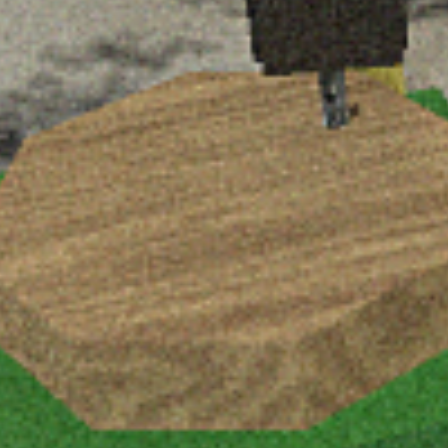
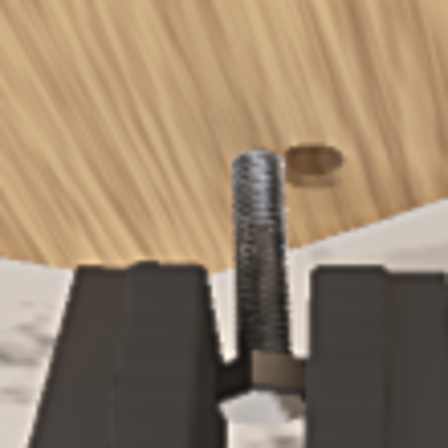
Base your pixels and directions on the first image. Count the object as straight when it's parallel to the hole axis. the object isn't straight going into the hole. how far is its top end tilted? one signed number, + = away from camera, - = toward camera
+4°

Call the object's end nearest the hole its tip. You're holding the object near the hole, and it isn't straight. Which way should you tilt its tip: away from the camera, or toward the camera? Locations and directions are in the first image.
away

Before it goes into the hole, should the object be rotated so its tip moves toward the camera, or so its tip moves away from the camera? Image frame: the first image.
It should be rotated so its tip moves away from the camera.

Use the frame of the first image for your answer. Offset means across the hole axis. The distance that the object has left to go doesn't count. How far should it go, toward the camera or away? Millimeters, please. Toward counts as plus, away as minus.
-5 mm

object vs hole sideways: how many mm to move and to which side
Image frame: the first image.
1 mm, right
